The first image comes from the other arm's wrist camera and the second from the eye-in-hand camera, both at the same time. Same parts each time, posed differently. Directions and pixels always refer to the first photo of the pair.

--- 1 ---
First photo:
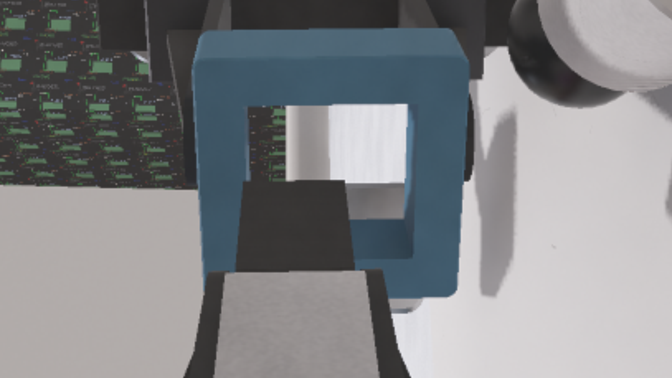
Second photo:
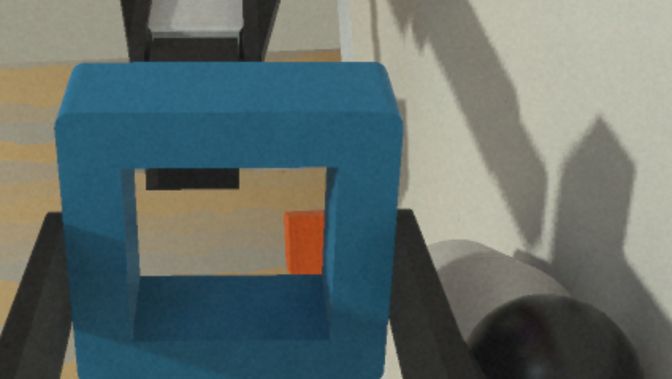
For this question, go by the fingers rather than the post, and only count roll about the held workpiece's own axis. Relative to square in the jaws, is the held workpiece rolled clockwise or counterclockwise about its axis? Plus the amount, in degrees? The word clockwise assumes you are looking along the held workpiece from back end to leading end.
0 degrees

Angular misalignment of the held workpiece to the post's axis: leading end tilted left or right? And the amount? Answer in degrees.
0 degrees
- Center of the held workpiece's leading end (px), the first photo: (331, 185)
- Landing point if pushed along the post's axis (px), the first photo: (334, 217)
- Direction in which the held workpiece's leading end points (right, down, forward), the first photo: [0.03, 0.41, -0.91]

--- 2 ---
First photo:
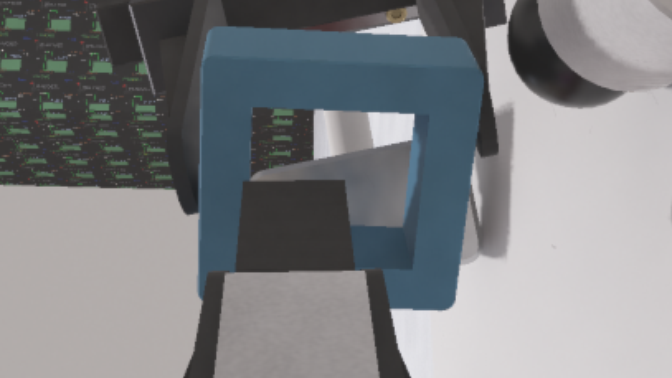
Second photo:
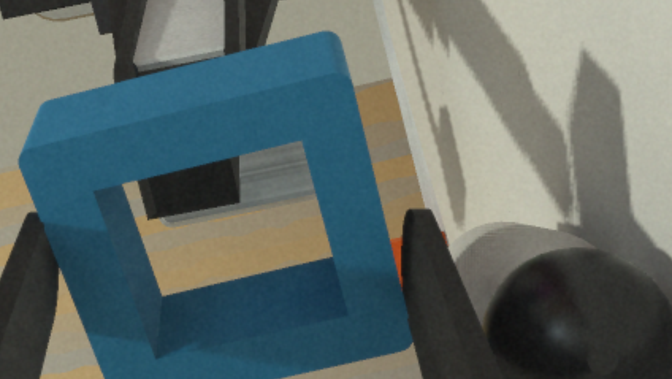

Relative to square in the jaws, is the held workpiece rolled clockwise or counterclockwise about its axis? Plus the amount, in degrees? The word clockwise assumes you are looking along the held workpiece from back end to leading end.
15 degrees counterclockwise

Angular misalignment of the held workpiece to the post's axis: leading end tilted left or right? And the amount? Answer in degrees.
0 degrees
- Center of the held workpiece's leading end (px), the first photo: (335, 191)
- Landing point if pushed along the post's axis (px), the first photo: (337, 215)
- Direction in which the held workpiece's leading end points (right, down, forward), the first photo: [0.04, 0.43, -0.90]

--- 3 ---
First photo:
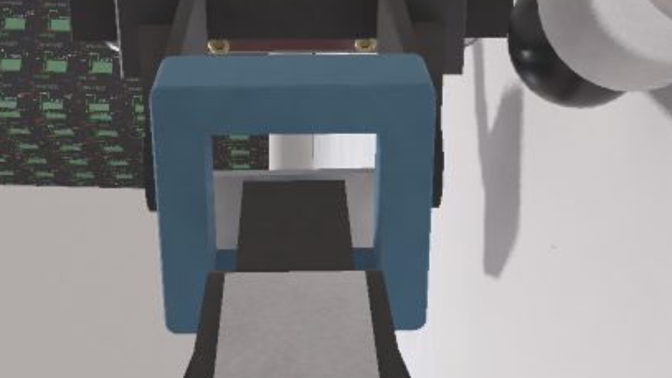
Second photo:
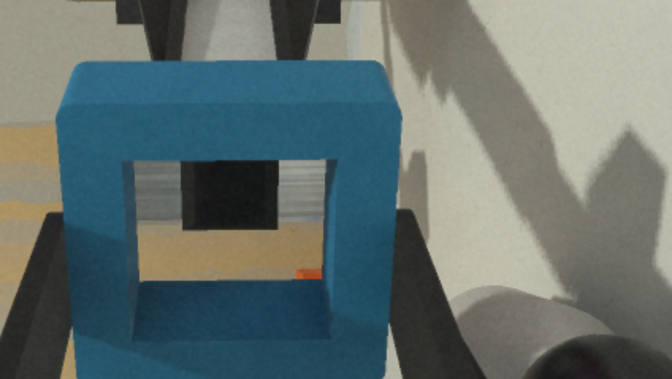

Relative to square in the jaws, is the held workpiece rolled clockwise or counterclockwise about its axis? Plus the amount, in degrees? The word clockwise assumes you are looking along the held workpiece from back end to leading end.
0 degrees

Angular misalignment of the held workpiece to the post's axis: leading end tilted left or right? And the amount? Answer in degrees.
0 degrees
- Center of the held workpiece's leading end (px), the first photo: (294, 215)
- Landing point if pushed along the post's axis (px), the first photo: (295, 232)
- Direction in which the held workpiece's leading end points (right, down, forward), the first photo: [0.03, 0.41, -0.91]
